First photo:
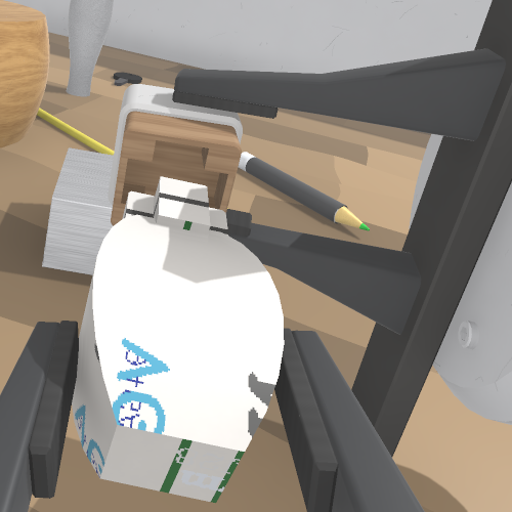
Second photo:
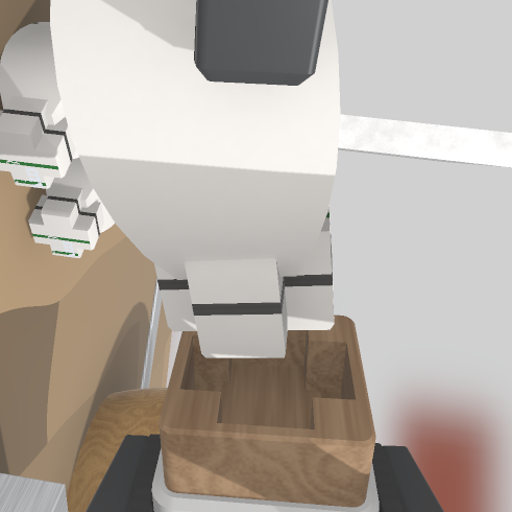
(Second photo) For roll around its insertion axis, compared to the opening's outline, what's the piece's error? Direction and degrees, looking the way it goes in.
Clockwise 4°

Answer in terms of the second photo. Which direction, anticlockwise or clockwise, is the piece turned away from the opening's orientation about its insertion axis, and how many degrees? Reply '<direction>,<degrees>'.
clockwise,4

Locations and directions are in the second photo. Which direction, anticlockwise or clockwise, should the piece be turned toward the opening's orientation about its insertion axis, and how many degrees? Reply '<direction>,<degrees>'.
anticlockwise,4

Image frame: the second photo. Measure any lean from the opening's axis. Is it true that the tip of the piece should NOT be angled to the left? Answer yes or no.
no

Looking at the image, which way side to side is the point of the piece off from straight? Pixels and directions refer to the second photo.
Right

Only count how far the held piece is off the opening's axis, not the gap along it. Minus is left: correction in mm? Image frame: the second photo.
2 mm

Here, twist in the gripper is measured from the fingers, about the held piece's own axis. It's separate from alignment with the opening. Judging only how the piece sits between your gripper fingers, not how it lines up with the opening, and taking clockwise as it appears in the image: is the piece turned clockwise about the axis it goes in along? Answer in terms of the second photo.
Yes

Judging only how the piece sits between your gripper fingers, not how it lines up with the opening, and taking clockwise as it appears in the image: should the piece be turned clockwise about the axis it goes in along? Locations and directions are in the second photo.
No

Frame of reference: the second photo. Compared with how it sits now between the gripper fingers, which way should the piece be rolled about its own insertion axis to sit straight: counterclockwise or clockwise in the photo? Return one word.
counterclockwise
